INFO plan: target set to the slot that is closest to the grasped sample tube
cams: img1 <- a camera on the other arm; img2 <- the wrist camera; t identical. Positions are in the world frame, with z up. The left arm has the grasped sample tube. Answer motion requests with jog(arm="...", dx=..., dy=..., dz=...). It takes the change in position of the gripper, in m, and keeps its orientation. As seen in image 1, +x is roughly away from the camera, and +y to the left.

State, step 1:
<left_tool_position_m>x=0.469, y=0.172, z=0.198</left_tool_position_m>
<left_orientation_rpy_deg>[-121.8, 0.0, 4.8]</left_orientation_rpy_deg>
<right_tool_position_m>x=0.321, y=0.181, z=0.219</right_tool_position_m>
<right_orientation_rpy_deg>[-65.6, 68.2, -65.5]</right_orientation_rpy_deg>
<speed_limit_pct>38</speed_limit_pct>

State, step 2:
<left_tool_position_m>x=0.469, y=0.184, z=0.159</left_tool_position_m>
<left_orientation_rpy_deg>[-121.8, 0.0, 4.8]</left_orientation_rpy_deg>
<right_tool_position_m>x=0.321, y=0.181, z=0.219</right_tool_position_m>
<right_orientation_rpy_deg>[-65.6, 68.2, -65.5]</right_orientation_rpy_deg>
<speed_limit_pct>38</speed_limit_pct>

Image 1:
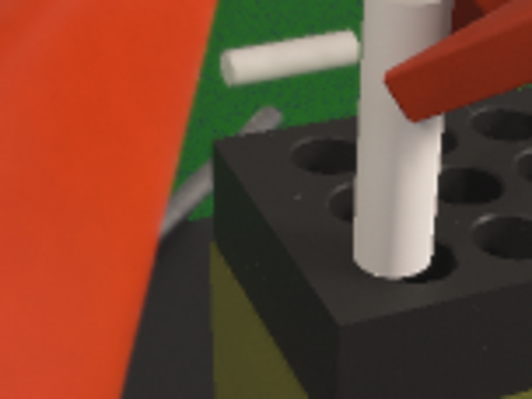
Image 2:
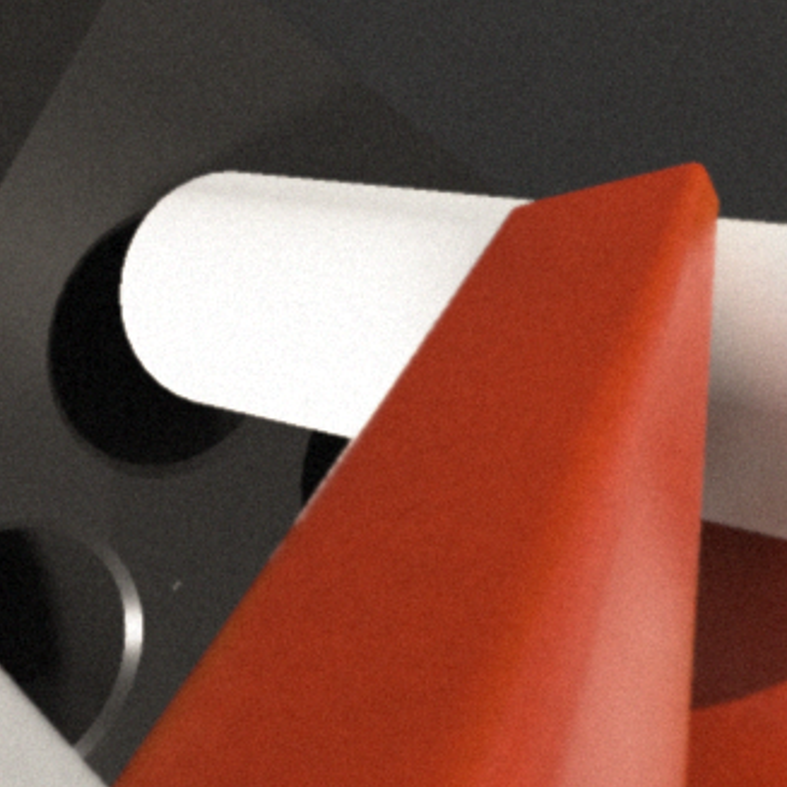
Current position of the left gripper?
x=0.469, y=0.184, z=0.159
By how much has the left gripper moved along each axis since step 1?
x=0.000, y=0.012, z=-0.039
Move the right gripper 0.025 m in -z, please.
jog(arm="right", dx=0.000, dy=0.000, dz=-0.025)
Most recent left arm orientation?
[-121.8, 0.0, 4.8]
